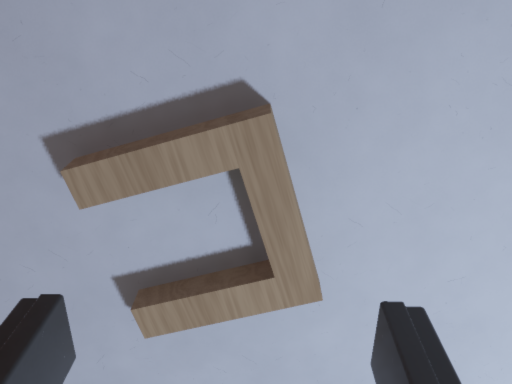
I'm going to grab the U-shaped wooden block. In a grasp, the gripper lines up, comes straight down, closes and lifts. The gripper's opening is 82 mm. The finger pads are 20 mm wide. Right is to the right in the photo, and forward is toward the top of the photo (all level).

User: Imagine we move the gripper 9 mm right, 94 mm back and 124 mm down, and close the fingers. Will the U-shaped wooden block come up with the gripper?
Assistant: No.

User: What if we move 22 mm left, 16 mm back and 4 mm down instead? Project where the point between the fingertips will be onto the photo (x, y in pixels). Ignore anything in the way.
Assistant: [150, 362]

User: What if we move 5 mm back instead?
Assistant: [222, 345]

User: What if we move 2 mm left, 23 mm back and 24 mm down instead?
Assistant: [223, 335]

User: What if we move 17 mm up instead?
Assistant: [215, 382]

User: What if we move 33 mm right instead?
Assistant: [344, 332]

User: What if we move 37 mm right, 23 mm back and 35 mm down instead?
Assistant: [333, 313]

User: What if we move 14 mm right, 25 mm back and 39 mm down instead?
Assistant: [270, 308]

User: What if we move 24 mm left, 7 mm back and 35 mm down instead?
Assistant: [163, 274]
